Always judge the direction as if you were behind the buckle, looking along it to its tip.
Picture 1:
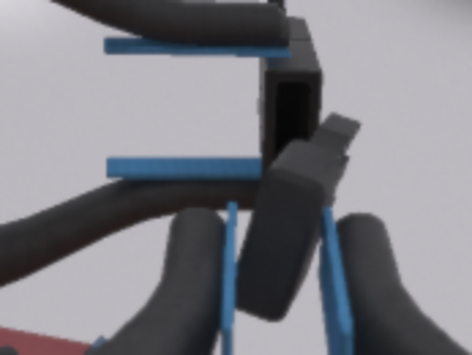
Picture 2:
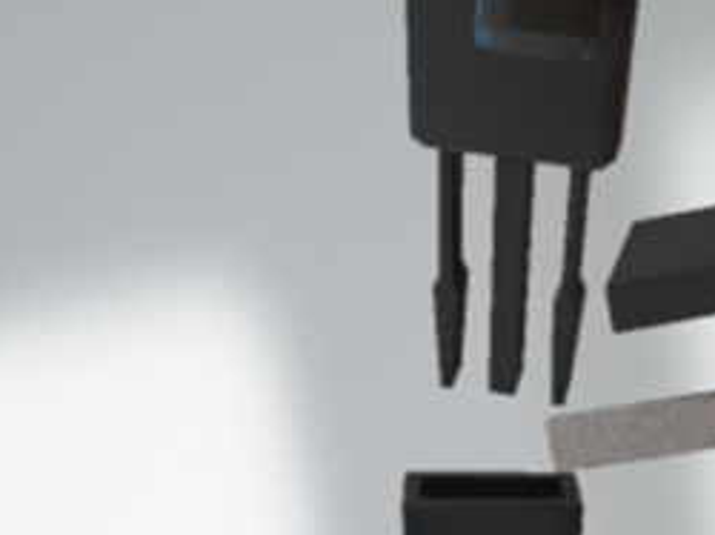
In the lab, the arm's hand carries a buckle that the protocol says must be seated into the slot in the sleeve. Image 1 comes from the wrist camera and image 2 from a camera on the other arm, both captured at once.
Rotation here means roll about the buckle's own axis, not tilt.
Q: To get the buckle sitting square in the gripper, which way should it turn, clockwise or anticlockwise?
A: anticlockwise
